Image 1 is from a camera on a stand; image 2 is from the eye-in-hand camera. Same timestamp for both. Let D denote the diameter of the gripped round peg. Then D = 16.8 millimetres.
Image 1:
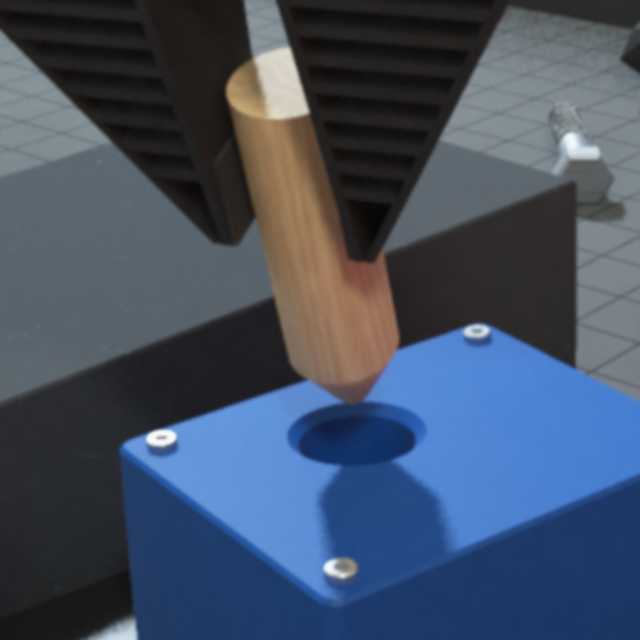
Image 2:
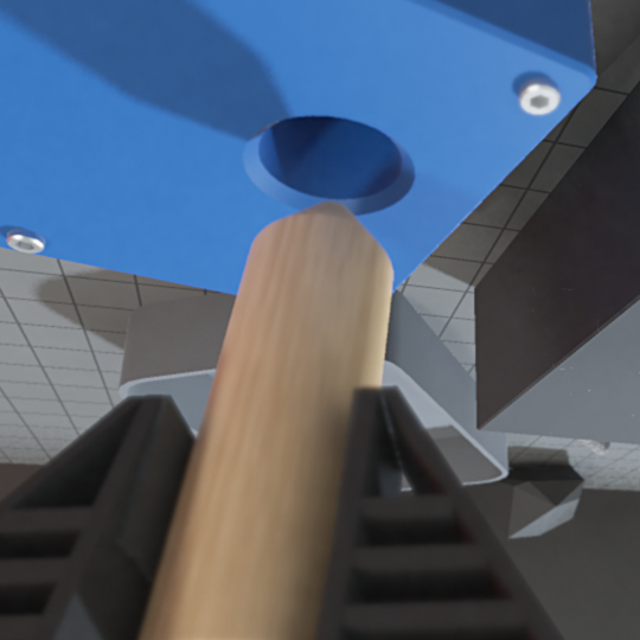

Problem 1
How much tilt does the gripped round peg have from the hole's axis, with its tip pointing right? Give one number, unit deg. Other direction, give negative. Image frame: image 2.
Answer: 5
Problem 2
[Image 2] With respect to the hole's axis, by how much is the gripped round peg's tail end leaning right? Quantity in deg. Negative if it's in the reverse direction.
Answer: -5
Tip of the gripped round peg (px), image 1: (353, 392)
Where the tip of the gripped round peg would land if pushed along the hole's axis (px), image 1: (355, 431)
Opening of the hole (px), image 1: (356, 432)
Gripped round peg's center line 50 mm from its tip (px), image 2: (261, 580)
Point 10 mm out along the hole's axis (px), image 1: (354, 374)
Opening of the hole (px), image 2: (330, 170)
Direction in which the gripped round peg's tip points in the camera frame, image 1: [0.11, 0.78, 0.61]
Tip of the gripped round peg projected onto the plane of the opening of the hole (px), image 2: (334, 172)
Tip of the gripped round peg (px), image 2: (332, 216)
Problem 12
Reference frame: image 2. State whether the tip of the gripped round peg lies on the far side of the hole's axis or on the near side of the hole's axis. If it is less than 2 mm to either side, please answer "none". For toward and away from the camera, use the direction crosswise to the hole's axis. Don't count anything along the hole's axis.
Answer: none
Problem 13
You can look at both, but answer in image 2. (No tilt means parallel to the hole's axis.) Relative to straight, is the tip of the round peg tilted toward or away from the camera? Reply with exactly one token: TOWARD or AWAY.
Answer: AWAY
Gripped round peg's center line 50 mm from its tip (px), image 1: (298, 134)
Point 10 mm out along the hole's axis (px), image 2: (327, 238)
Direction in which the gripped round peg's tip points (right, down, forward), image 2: [-0.01, -0.77, 0.63]
